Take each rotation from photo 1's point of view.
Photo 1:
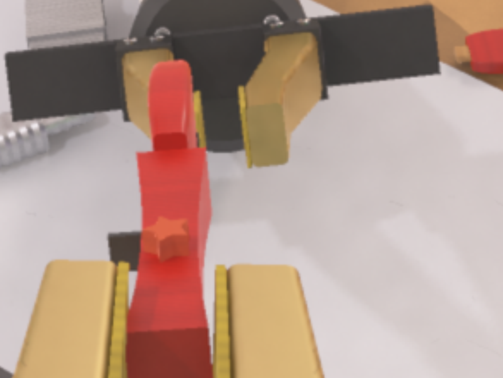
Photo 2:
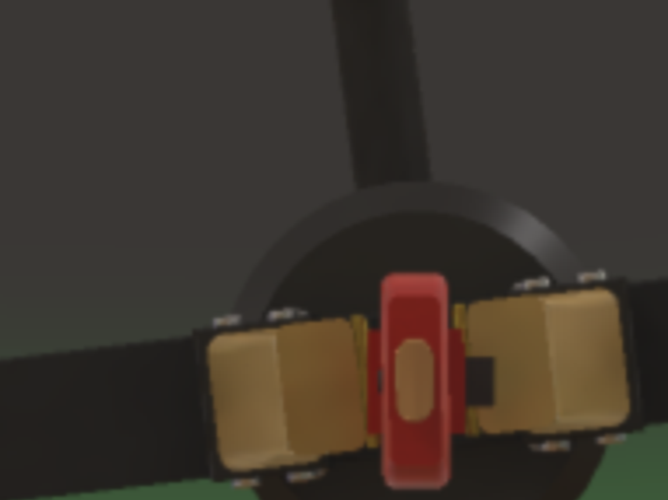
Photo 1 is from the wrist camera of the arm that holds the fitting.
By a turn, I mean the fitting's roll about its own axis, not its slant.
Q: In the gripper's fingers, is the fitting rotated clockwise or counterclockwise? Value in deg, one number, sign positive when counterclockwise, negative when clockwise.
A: 6
